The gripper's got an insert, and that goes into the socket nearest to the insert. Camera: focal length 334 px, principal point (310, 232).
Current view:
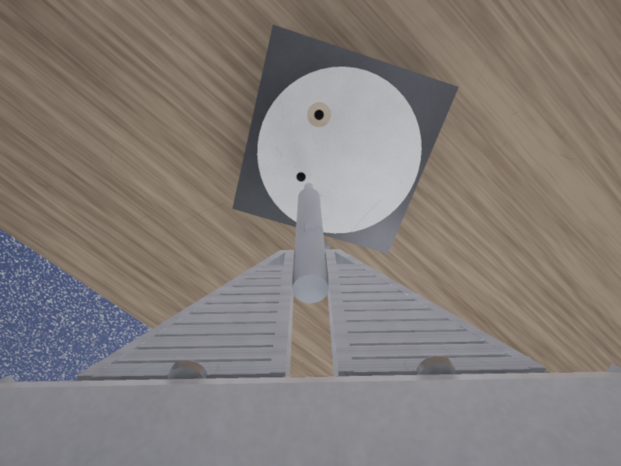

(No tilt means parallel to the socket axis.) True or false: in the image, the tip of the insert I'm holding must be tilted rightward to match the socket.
True
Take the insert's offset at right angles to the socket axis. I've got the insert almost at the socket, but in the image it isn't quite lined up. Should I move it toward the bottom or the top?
top
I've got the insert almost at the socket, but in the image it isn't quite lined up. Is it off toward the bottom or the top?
bottom
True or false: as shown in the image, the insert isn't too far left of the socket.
True
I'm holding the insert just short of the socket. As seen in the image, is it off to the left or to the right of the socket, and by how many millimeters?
To the right, 3.6 mm
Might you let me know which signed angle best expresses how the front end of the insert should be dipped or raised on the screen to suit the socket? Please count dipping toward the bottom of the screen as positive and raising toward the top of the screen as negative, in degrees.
+7°
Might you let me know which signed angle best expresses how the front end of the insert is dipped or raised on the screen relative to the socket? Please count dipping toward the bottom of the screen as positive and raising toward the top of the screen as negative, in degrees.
-7°
